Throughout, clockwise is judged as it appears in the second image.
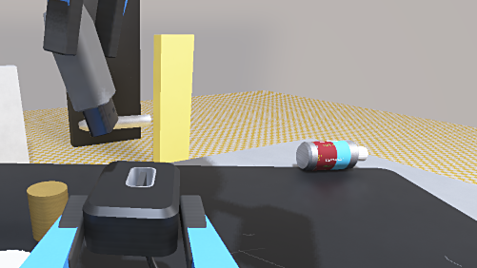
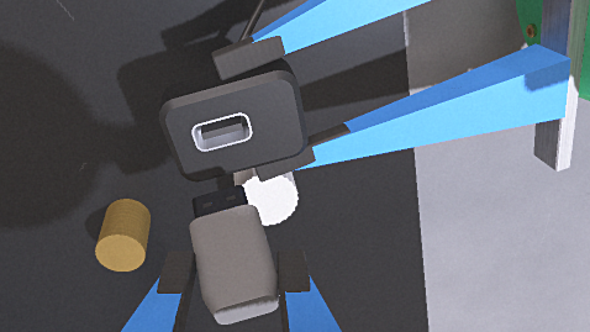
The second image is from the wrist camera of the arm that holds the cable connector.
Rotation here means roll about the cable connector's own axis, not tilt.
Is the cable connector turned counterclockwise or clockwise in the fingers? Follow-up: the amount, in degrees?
counterclockwise, 9.3°
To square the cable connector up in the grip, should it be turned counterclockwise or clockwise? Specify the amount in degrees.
clockwise, 9.3°
